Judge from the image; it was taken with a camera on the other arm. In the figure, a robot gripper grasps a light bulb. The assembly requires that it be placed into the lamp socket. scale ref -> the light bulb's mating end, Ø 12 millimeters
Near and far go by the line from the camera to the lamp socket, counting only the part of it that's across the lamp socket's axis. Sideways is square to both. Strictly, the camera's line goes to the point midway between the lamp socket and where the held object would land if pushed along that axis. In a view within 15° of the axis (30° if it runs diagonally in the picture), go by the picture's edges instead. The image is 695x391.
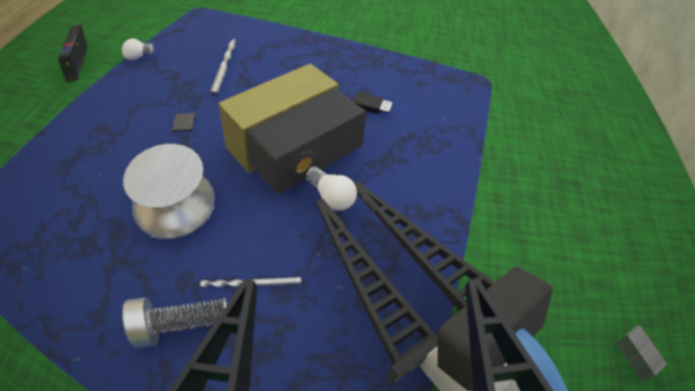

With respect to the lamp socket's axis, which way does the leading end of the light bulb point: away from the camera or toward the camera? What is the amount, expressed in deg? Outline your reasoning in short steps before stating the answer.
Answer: If it were straight, the light bulb would be seen about 59° from end-on
It's seen about 64° from end-on
Its back end leans 64 - 59 = 5° away from the camera, so its leading end points toward the camera
=> Toward, 5°

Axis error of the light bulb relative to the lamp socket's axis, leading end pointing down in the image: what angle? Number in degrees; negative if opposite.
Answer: 7

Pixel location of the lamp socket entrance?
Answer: [303, 165]

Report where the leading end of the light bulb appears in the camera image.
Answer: [311, 173]

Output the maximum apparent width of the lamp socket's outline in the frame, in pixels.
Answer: 18 px

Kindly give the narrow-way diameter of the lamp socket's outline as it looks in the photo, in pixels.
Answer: 10 px

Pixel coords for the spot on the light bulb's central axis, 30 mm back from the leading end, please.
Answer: [342, 195]

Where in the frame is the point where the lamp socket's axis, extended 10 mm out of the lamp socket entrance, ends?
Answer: [312, 173]

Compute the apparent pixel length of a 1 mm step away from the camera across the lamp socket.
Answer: 0.7

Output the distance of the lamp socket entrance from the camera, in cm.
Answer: 31.3 cm

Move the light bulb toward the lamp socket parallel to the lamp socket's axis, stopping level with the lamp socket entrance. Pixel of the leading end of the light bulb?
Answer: [303, 166]
